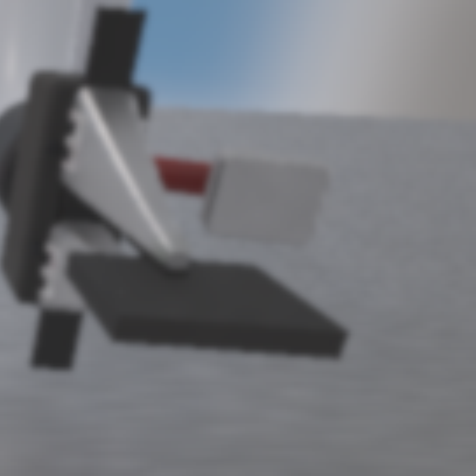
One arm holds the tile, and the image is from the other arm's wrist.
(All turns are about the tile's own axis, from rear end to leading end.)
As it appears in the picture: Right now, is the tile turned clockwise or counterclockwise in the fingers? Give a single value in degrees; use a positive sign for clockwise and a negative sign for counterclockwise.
0
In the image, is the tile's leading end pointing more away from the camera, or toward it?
toward
